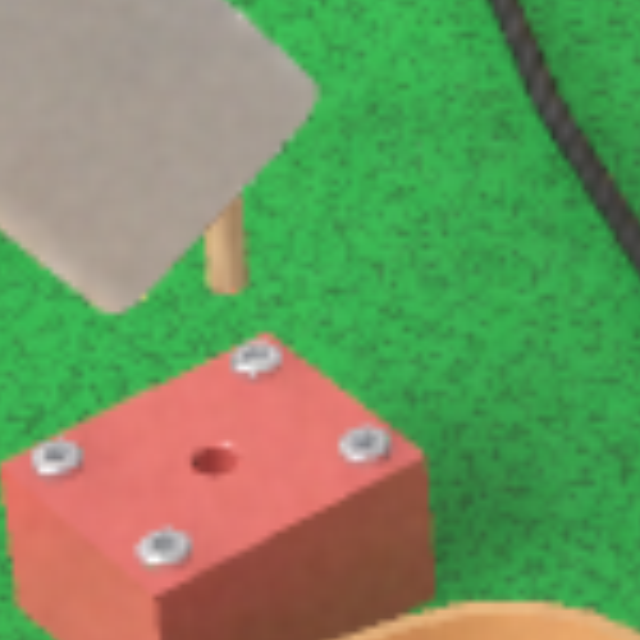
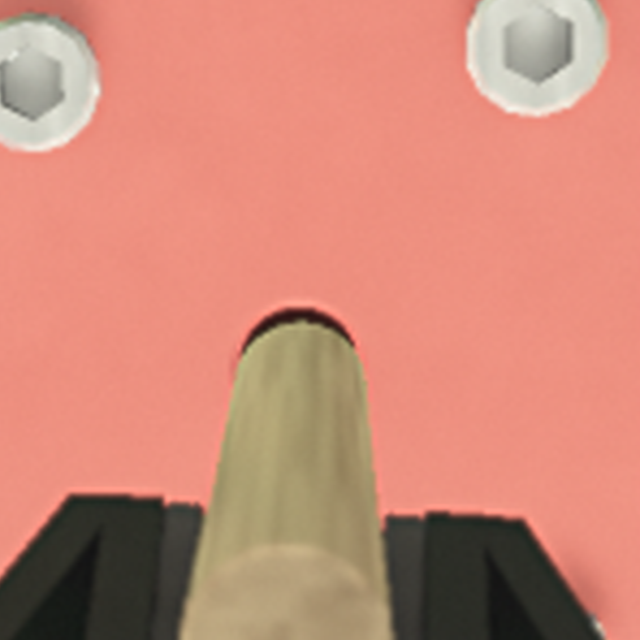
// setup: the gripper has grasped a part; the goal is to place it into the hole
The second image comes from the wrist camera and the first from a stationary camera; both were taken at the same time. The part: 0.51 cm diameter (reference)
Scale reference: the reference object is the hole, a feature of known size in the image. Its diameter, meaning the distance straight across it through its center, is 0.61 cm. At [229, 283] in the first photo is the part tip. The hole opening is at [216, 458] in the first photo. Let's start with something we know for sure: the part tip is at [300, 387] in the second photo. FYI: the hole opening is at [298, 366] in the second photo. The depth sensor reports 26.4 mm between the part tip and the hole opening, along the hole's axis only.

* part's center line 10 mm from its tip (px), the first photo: [223, 219]
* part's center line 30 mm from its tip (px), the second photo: [286, 626]
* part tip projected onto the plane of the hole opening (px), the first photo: [245, 447]
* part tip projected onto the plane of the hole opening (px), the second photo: [306, 282]
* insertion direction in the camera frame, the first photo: [0.01, 0.84, 0.54]
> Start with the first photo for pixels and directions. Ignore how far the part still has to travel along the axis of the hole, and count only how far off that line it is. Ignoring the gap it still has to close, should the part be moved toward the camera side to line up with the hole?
Yes
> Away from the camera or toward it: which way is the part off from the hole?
away
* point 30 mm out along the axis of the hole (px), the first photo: [196, 271]
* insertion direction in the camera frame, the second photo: [0.13, -0.28, 0.95]
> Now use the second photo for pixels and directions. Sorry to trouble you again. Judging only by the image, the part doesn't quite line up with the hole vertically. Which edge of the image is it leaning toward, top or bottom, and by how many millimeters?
Top, 4.3 mm
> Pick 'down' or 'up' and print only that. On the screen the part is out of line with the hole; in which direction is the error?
up
